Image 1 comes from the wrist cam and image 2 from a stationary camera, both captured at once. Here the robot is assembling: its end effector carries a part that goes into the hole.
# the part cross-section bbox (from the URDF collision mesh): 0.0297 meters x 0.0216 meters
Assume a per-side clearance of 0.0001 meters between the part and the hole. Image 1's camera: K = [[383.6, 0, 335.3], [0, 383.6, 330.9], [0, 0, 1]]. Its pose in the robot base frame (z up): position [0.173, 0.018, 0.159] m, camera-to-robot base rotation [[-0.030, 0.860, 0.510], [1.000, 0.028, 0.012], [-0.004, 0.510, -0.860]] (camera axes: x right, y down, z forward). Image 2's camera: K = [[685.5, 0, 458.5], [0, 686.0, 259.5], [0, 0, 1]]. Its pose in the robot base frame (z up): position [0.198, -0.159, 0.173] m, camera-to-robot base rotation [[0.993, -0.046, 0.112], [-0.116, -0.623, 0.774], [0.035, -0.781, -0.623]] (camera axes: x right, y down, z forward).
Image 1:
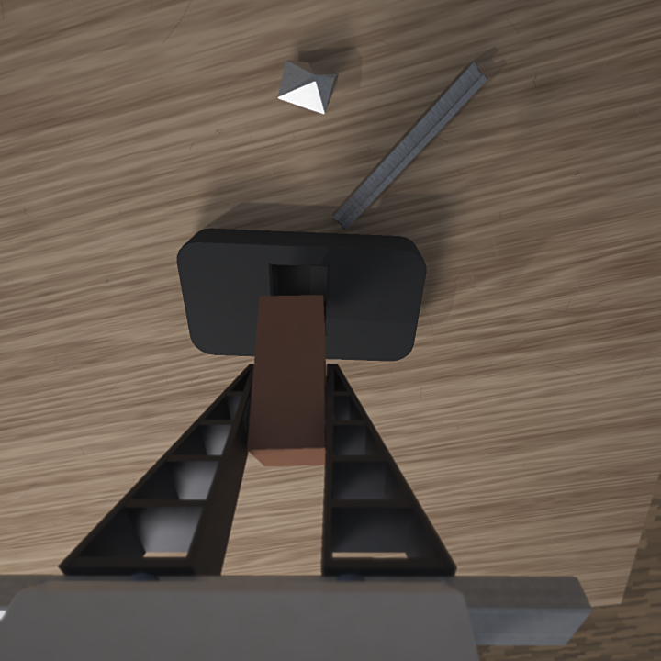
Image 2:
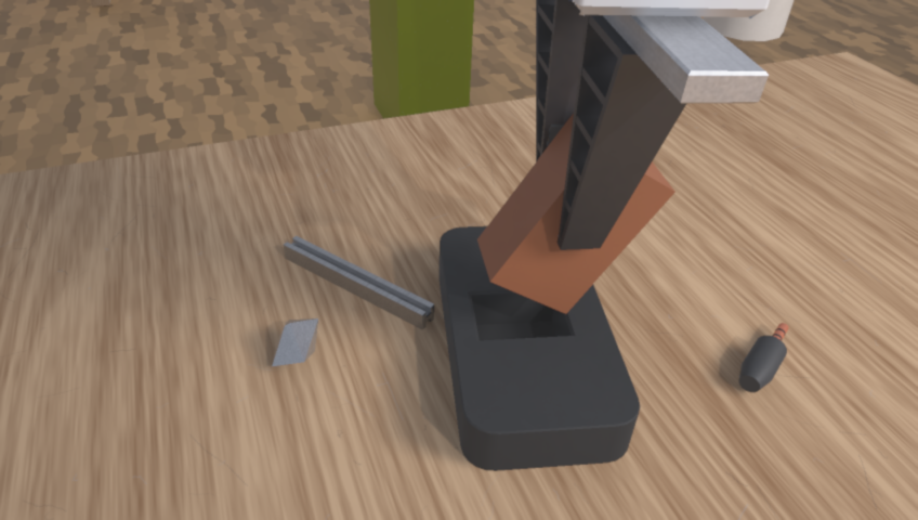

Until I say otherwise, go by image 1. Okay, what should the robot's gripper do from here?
Tilt the part's rear end 8.1° left and 30.7° toward the camera, pivoting on its tip. Twist it 2.6° clockwise, as seen from its rear end. Move the part 1.0 mm away from the camera. Then slide it straight in.
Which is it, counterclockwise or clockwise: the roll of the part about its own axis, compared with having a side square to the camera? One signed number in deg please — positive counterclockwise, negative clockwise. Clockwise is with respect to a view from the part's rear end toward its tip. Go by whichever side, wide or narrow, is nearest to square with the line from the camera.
+6.1
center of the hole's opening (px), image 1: (299, 301)
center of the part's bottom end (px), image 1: (295, 317)
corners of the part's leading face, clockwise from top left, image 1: (259, 296), (323, 294), (325, 335), (272, 336)
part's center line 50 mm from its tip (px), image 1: (291, 456)
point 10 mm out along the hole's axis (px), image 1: (297, 312)
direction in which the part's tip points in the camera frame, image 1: [-0.02, -0.88, 0.47]
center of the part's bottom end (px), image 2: (521, 276)
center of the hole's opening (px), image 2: (519, 312)
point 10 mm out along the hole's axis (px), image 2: (522, 290)
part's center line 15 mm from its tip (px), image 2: (549, 242)
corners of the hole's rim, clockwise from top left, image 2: (471, 293), (557, 289), (571, 333), (479, 338)
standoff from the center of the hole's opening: 16.0 mm
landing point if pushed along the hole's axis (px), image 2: (516, 313)
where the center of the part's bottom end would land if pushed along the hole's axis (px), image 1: (299, 298)
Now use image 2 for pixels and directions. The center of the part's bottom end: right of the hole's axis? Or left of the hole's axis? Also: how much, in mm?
left, 1.0 mm
